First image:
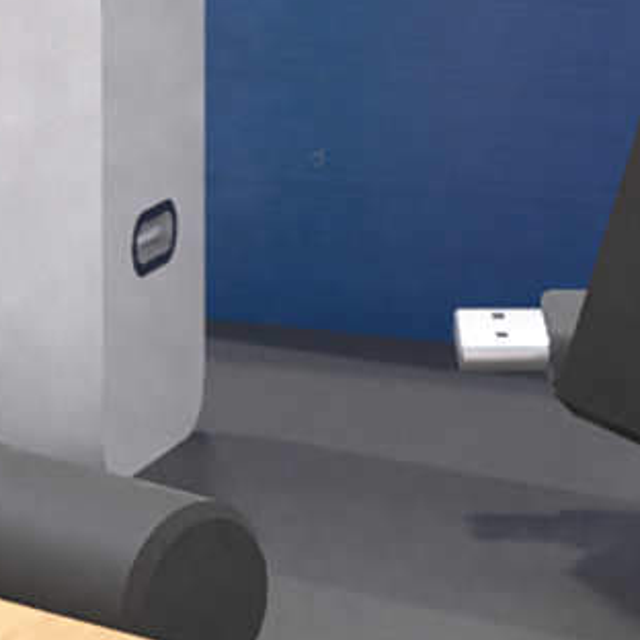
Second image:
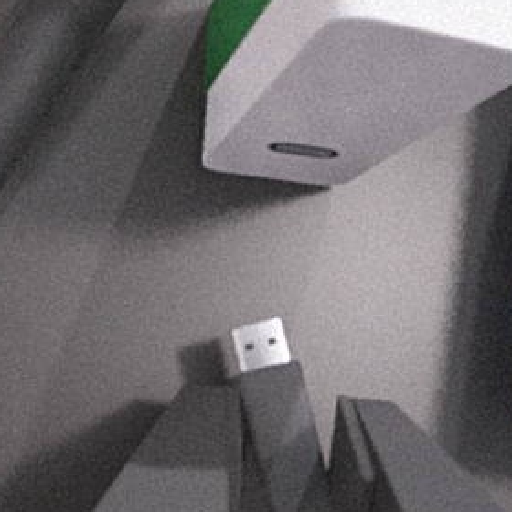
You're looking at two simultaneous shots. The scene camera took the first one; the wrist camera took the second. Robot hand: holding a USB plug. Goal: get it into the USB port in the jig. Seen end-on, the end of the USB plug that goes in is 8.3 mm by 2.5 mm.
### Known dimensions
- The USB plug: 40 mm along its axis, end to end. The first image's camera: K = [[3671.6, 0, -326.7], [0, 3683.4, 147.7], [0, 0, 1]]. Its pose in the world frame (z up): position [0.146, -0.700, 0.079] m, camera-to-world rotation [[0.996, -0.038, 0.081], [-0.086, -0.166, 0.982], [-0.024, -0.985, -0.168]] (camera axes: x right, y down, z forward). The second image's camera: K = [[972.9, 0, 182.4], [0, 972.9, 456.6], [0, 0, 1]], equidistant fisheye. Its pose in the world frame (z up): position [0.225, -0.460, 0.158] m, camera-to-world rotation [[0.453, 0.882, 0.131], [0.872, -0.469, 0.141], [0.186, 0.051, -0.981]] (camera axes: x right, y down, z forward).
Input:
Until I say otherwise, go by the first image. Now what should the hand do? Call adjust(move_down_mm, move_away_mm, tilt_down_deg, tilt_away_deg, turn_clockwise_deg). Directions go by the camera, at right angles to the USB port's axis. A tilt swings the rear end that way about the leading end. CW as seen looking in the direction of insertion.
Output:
adjust(-6.5, 3.0, 5, -18, 11)
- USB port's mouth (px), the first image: (154, 237)
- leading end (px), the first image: (457, 340)
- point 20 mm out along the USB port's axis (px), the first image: (387, 253)
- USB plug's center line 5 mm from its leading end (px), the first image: (521, 339)
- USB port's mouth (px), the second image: (303, 150)
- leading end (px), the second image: (254, 323)
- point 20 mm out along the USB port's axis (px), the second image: (295, 277)
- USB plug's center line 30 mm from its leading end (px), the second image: (301, 510)
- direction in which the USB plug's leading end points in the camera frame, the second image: [-0.25, -0.97, -0.08]
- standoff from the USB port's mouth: 27.0 mm
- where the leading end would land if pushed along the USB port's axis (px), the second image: (266, 155)
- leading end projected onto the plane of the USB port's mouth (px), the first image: (137, 314)
